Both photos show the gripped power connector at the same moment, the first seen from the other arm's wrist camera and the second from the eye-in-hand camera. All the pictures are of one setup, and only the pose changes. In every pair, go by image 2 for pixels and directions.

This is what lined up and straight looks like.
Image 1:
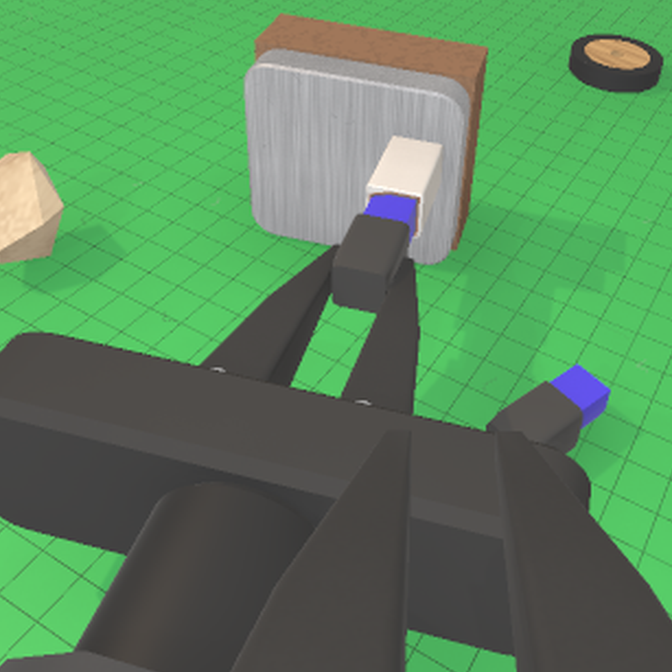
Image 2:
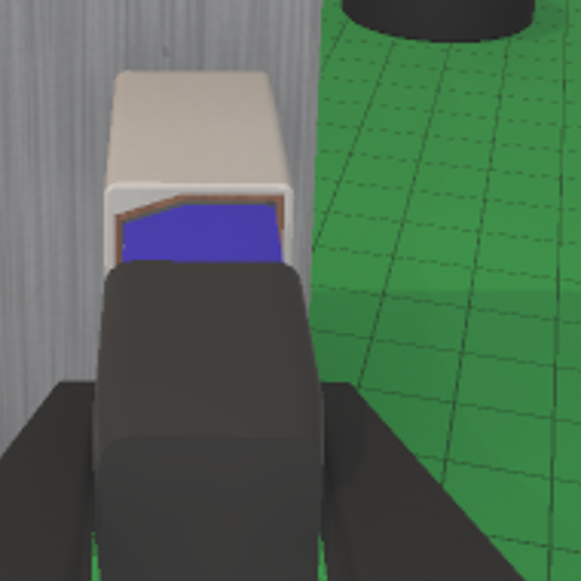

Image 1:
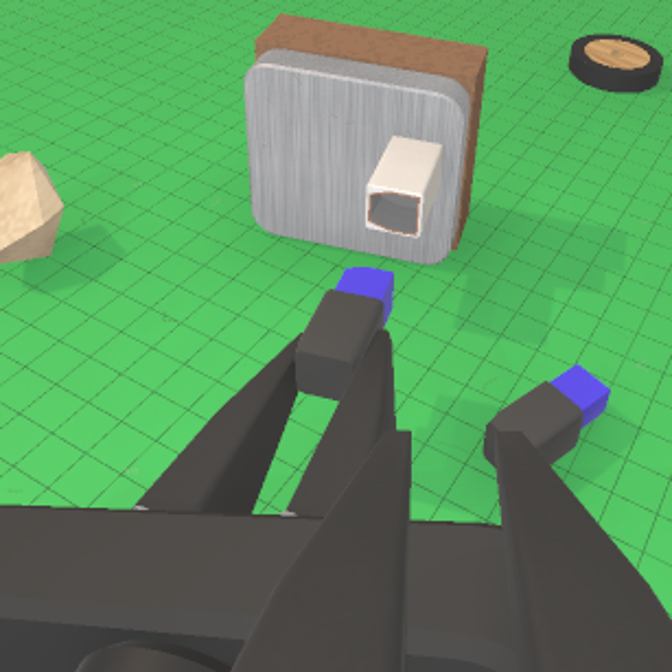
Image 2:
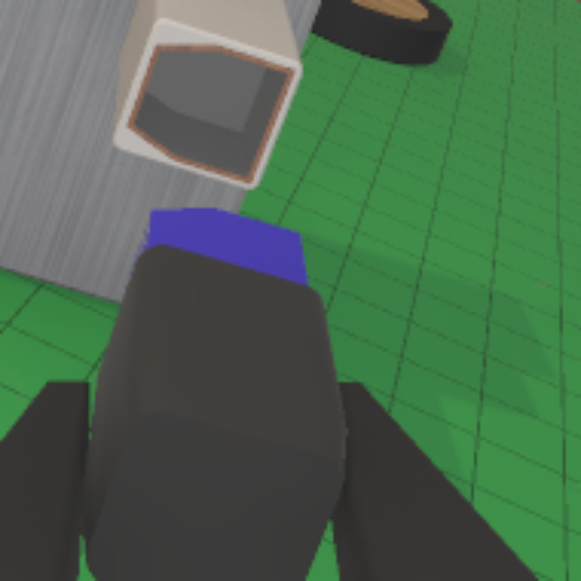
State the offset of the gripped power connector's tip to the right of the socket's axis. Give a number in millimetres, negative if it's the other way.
-1.1
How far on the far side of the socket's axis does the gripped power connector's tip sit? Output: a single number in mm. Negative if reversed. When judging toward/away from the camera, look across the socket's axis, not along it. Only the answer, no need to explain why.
5.2
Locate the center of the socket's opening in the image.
(207, 107)
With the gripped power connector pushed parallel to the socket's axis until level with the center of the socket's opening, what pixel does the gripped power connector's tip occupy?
(200, 148)
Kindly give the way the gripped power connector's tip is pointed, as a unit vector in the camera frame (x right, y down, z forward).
[0.02, -0.27, 0.96]

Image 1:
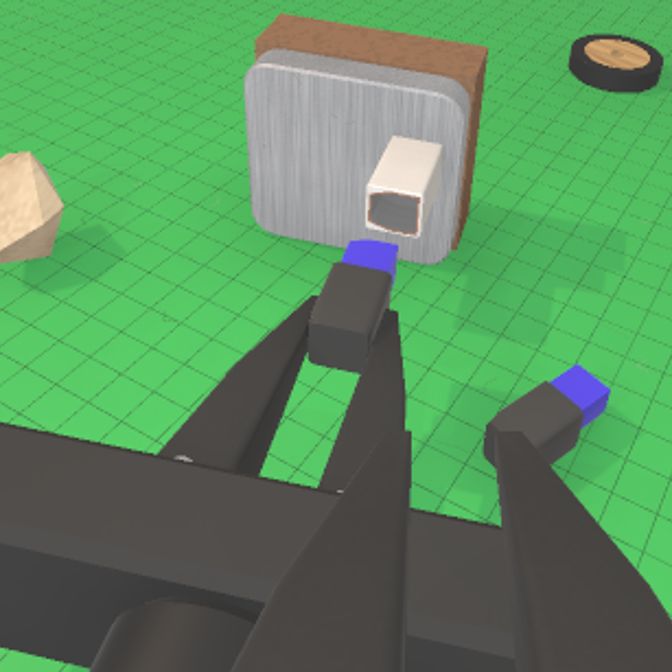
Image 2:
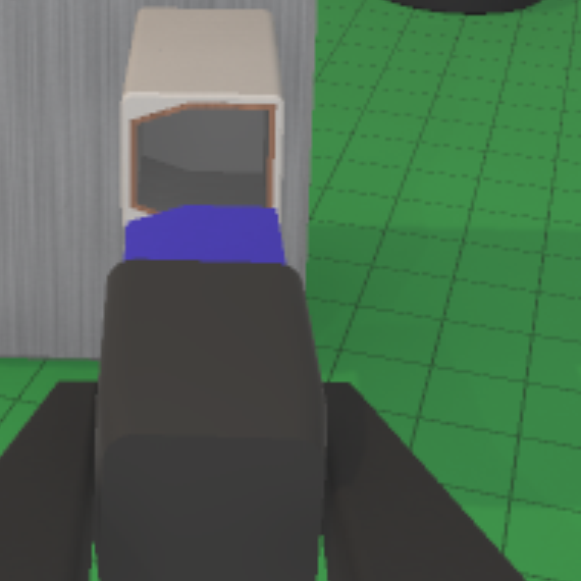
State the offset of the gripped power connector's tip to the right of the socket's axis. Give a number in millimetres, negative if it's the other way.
0.0
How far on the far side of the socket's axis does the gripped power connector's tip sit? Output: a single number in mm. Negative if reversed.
0.1
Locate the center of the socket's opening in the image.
(201, 165)
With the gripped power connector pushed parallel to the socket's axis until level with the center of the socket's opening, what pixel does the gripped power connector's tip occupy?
(201, 166)
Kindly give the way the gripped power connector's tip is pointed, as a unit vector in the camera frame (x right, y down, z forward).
[0.00, -0.29, 0.96]

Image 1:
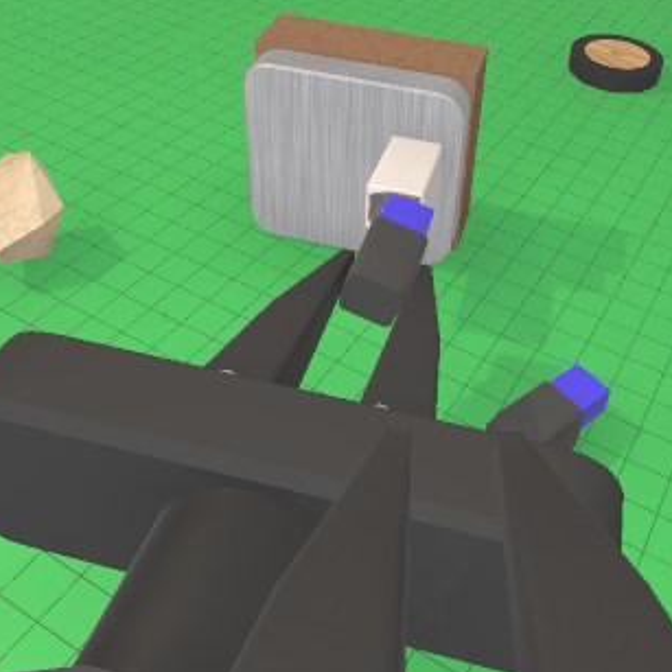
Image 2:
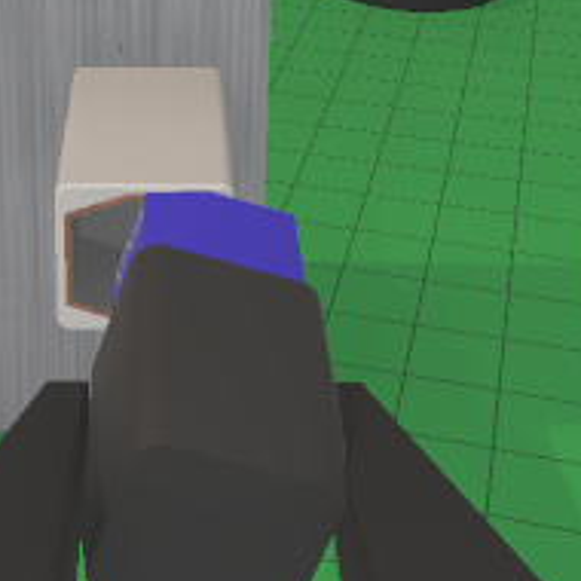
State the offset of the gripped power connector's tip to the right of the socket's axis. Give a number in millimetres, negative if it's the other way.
5.9
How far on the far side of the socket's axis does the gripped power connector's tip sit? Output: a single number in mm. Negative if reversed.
-5.5
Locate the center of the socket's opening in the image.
(144, 260)
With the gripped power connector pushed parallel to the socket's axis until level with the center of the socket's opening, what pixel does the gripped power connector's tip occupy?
(199, 213)
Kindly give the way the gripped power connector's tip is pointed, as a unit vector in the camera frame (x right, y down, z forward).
[0.00, -0.37, 0.93]
